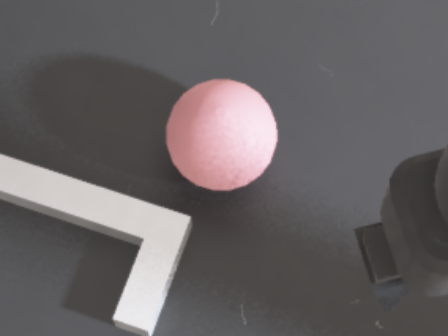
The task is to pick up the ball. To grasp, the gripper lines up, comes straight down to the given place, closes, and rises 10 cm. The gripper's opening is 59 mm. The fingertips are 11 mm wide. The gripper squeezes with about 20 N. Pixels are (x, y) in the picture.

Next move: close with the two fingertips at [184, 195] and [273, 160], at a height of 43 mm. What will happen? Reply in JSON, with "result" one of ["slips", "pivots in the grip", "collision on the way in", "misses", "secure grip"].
{"result": "slips"}
